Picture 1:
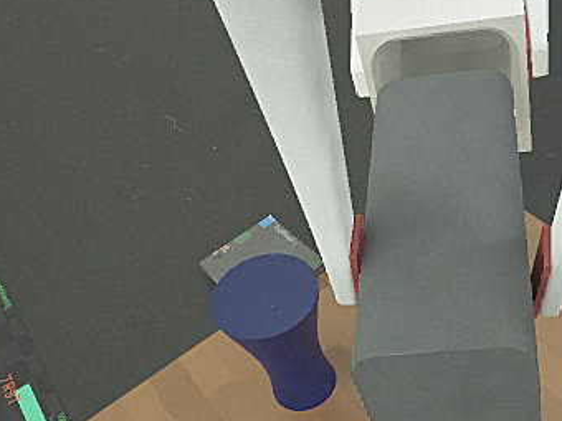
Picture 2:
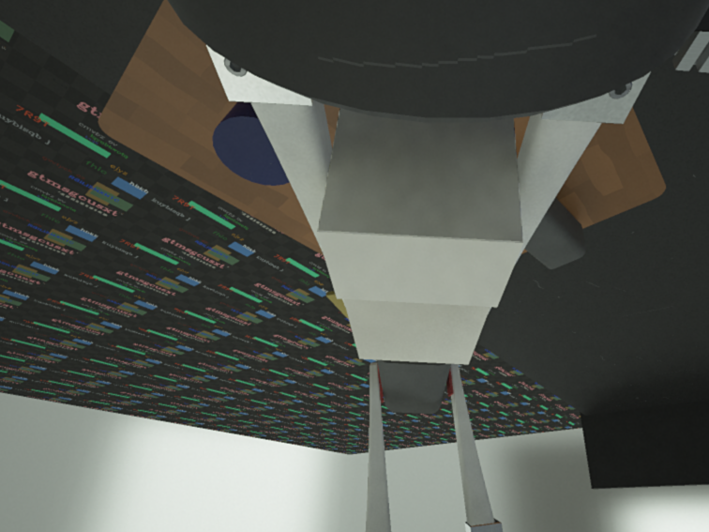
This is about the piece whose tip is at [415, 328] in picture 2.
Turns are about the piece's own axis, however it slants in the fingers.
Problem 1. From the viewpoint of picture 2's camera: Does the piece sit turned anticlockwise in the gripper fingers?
no
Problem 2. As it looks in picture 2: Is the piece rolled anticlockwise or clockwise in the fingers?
clockwise
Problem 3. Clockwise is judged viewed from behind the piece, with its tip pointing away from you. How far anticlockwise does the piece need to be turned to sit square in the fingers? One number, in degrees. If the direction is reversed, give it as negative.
-9
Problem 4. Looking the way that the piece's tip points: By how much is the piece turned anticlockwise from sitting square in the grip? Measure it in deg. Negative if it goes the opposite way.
9
